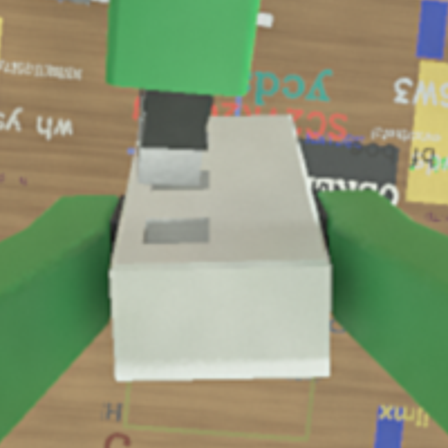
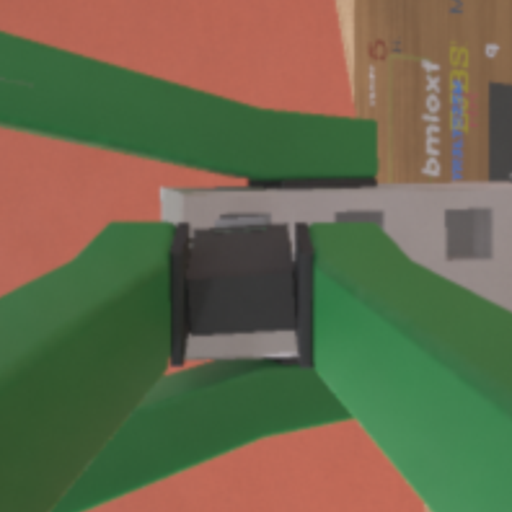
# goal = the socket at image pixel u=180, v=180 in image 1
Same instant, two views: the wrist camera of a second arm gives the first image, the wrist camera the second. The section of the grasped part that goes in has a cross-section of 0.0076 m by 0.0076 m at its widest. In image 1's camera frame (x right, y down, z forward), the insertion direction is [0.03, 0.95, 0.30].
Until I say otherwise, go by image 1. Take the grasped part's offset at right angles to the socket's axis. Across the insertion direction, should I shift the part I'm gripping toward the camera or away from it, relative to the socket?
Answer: I should shift it away from the camera.
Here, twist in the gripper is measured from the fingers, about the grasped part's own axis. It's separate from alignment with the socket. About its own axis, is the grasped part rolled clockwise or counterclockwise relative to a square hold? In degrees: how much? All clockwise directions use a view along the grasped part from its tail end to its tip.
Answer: Counterclockwise, 4.2 deg
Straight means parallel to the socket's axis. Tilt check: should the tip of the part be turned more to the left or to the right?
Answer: right
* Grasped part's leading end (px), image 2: (241,241)
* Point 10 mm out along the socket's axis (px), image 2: (382,242)
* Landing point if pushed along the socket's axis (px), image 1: (169,240)
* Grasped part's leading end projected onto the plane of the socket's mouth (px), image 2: (226,235)
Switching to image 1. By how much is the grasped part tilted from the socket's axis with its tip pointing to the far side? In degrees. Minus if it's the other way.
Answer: 15.2
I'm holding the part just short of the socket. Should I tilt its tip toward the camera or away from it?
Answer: Toward the camera.
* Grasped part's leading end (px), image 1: (167,168)
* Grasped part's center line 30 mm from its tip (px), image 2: (241,291)
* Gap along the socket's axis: 10.0 mm
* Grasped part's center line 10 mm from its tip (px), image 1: (173,101)
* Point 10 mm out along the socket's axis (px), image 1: (178,116)
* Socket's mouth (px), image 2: (360,237)
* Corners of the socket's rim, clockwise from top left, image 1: (153,171), (209,169), (209,189), (150,190)
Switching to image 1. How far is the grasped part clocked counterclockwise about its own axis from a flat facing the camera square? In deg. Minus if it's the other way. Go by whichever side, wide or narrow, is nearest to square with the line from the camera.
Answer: 5.4
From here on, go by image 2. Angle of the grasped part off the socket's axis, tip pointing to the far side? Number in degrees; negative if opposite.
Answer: 12.3
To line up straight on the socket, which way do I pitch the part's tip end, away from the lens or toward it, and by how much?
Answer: Toward the lens, 12.3°
